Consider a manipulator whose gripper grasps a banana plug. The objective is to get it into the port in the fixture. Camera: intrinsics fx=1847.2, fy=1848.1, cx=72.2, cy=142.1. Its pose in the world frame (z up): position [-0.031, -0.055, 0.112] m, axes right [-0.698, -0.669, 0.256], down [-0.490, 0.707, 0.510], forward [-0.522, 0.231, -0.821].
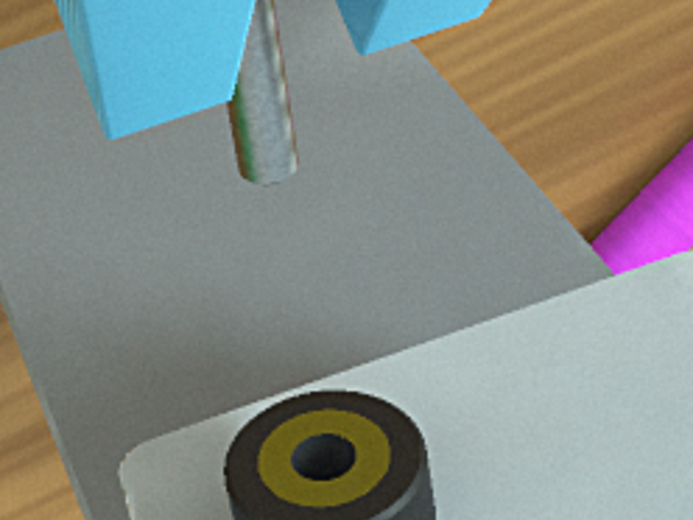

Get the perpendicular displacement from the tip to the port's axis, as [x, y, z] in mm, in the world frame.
[0.5, 0.7, 3.6]
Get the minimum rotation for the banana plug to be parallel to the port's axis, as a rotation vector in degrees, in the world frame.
[1, 2, 0]
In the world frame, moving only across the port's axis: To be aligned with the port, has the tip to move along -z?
No
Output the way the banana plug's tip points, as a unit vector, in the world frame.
[-0.83, 0.56, -0.03]
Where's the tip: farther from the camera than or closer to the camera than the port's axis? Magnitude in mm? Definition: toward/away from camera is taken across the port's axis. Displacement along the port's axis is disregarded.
3.7 mm farther
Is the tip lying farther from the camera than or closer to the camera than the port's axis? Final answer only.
Farther
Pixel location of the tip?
(269, 171)
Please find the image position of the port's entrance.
(323, 457)
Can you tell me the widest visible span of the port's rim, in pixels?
66
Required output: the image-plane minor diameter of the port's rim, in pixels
47
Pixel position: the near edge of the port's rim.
(328, 481)
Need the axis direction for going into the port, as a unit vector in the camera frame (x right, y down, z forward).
[0.21, 0.80, 0.56]
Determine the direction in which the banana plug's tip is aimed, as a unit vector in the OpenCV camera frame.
[0.19, 0.78, 0.59]
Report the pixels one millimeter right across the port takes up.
14.2
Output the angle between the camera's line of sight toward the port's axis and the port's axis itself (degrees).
45
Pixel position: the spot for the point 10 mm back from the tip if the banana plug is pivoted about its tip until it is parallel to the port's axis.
(245, 45)
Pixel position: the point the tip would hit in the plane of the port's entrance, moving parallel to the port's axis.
(316, 420)
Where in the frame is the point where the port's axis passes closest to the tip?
(276, 205)
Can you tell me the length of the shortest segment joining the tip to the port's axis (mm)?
3.7
